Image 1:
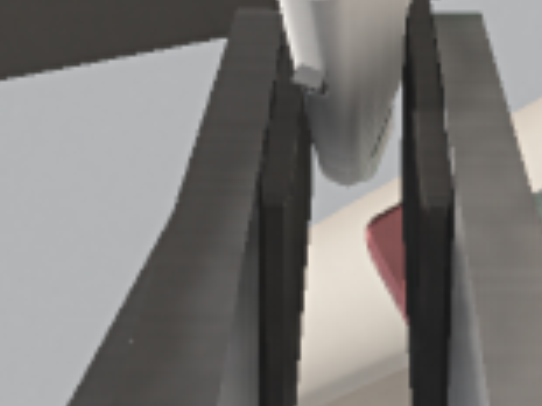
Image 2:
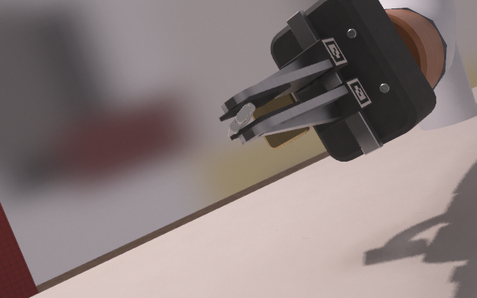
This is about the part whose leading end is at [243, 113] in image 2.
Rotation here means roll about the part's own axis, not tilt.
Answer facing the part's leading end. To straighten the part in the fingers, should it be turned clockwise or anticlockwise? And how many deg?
clockwise, 21.2°
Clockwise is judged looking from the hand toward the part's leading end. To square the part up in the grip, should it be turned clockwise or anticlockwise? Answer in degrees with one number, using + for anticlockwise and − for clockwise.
21.2
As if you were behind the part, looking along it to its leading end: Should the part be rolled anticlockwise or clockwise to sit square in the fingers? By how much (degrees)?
anticlockwise, 21.2°
